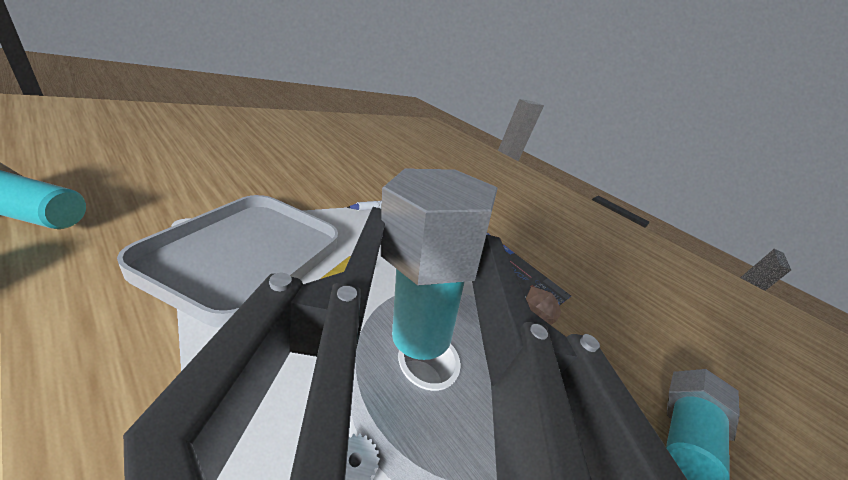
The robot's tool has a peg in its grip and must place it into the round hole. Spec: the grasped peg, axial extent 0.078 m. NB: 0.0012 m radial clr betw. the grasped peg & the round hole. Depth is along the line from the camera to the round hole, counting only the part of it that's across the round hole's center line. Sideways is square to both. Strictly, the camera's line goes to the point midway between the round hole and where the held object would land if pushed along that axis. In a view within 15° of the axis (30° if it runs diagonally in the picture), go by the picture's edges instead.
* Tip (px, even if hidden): (421, 336)
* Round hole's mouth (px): (430, 358)
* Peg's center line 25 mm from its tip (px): (427, 299)
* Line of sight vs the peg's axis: 41°
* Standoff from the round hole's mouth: 31.8 mm
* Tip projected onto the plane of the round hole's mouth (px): (406, 372)
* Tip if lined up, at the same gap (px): (446, 323)
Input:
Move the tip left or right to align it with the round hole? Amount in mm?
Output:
Right, 8.6 mm
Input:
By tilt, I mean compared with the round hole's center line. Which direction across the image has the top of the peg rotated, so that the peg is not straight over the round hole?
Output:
Left
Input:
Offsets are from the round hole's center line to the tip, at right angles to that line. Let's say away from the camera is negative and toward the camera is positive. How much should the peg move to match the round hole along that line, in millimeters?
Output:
-15.7 mm
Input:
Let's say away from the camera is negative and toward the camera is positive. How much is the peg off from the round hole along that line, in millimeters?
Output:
+15.7 mm
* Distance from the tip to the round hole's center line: 17.9 mm
